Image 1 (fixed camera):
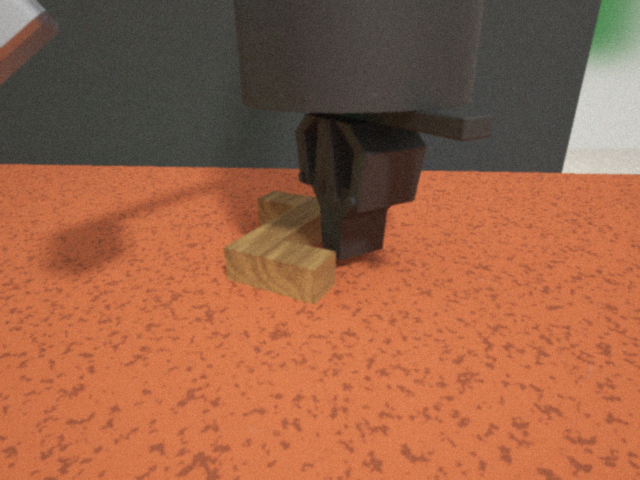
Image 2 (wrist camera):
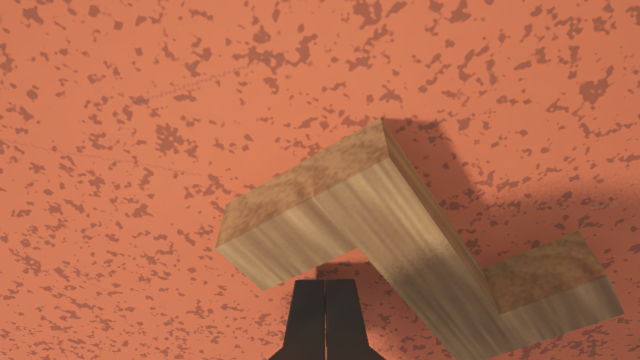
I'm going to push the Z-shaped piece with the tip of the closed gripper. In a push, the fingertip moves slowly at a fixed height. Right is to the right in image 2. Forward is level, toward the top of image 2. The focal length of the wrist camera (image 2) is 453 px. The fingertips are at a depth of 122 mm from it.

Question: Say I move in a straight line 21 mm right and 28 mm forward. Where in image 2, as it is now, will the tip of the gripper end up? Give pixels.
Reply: (416, 230)

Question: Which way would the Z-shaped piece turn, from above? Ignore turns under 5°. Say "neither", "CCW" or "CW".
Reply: CW
